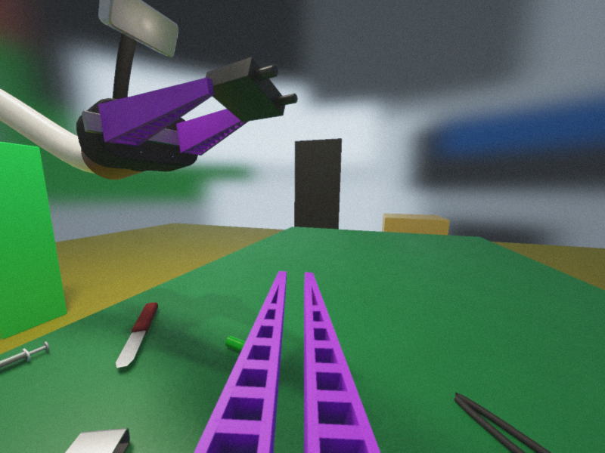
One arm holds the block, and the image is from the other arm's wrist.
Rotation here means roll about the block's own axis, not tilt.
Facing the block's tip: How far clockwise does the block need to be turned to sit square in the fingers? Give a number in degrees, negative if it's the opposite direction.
-18
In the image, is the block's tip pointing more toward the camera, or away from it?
toward
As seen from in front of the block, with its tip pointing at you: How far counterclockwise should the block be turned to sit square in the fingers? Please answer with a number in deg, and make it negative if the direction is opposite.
18
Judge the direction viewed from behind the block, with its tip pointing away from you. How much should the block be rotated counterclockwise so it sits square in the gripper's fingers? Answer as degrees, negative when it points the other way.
-18
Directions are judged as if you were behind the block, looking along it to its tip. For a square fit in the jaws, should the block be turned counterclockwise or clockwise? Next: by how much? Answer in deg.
clockwise, 18°
